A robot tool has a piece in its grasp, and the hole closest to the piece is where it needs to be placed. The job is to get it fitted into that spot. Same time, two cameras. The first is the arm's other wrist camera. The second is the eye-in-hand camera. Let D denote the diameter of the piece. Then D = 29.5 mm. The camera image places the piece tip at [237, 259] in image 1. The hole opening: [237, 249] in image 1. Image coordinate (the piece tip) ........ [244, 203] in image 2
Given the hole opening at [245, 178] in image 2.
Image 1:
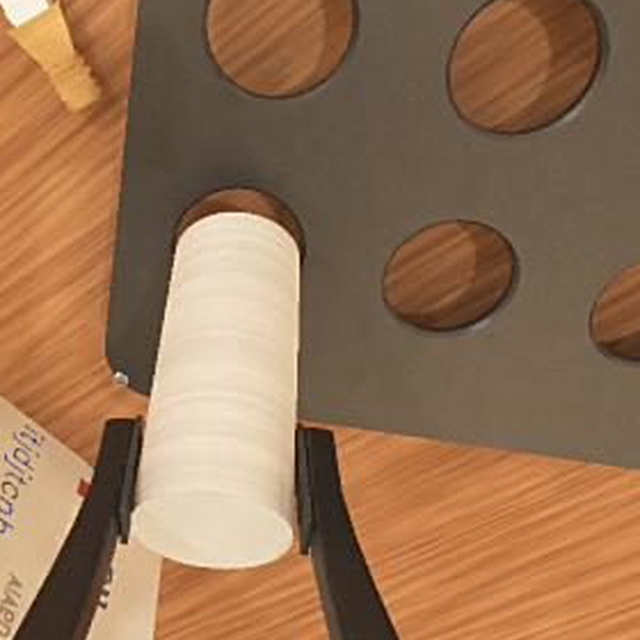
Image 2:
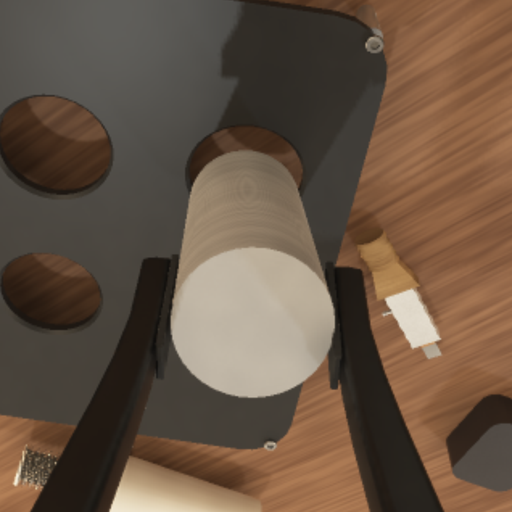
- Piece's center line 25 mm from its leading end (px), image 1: [229, 339]
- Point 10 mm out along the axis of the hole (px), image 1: [237, 268]
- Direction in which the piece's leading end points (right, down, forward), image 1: [0.11, -0.75, 0.66]
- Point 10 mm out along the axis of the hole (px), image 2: [244, 198]
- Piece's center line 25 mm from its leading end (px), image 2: [246, 236]
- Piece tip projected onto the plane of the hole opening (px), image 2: [245, 184]
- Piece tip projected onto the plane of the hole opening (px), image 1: [237, 242]

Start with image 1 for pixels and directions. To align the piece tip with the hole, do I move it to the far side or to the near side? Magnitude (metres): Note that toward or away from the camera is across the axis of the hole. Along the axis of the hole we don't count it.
0.0021 m to the far side

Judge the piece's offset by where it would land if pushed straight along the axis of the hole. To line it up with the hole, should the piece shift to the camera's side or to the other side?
the other side

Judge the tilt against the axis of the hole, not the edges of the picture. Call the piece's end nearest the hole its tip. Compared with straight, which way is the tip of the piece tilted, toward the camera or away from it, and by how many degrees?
Toward the camera, 17°

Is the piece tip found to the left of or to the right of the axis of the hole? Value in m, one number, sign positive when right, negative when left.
-0.0001

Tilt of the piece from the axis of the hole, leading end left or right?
Right

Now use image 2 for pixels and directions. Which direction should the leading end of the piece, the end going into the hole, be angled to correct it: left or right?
right

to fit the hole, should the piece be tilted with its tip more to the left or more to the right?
right
